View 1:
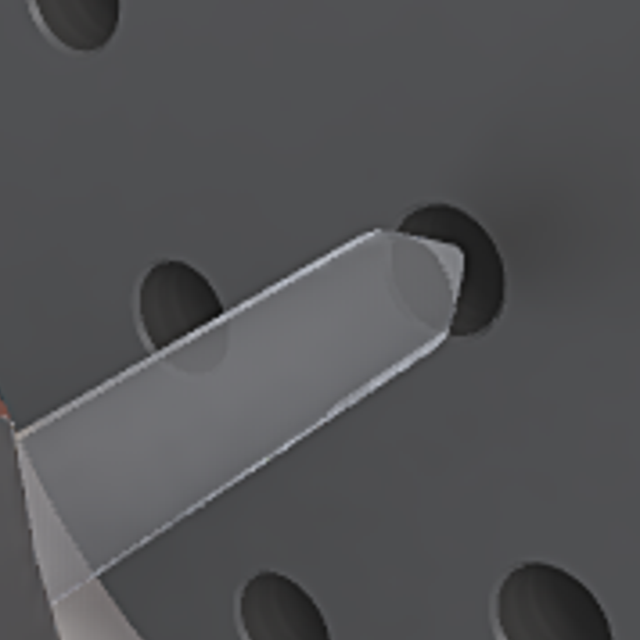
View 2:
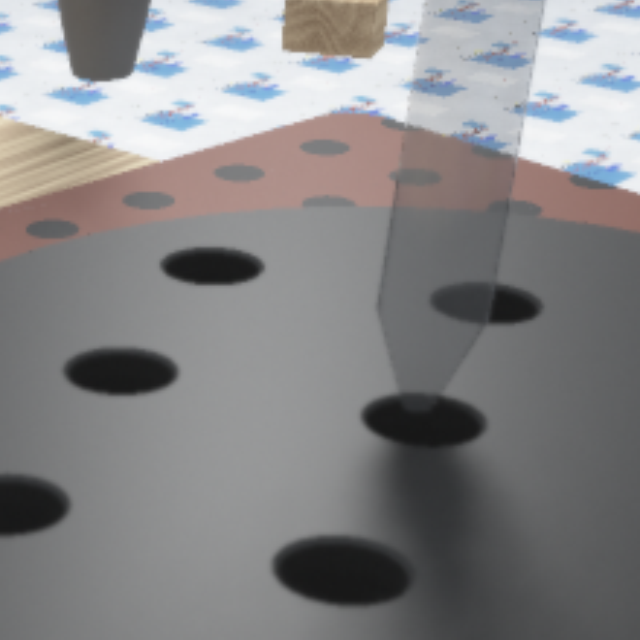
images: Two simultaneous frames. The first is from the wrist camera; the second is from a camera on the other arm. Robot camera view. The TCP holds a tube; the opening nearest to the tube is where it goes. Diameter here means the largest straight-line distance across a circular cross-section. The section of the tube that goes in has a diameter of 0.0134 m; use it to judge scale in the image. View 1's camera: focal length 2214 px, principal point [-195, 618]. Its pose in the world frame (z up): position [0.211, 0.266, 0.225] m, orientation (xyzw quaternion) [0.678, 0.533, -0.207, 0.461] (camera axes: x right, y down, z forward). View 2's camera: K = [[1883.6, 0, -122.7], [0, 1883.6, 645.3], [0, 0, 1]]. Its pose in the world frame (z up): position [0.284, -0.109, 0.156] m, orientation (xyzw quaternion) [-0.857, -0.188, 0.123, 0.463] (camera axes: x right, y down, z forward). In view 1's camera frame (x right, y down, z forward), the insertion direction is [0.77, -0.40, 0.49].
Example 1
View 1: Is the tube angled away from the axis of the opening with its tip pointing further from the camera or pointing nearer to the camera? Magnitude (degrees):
Further, 10 deg

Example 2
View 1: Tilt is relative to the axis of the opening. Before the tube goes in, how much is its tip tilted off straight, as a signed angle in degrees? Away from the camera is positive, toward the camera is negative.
+10°

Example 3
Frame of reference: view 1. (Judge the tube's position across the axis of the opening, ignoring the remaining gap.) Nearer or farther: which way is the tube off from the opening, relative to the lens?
Nearer

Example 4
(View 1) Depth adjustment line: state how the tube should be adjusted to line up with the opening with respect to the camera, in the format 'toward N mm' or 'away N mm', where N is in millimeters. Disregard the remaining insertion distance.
away 2.0 mm

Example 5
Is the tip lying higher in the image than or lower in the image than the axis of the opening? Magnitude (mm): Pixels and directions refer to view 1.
Higher, 0.9 mm

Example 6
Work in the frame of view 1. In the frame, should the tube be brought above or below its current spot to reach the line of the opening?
Below
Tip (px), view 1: [449, 260]
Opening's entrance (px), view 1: [442, 273]
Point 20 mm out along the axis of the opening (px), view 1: [312, 340]
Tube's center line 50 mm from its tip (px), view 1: [175, 430]
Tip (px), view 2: [416, 408]
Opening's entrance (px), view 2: [423, 419]
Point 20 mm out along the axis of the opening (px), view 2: [443, 267]
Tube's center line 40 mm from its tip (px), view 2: [471, 77]
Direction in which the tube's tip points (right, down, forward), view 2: [-0.05, 0.92, 0.40]
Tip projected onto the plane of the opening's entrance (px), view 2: [416, 411]
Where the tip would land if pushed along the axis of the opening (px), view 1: [452, 258]

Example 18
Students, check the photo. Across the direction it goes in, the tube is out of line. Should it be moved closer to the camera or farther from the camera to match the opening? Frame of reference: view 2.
Closer

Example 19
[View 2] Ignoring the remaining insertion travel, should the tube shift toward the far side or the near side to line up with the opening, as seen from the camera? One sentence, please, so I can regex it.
It should shift toward the near side.
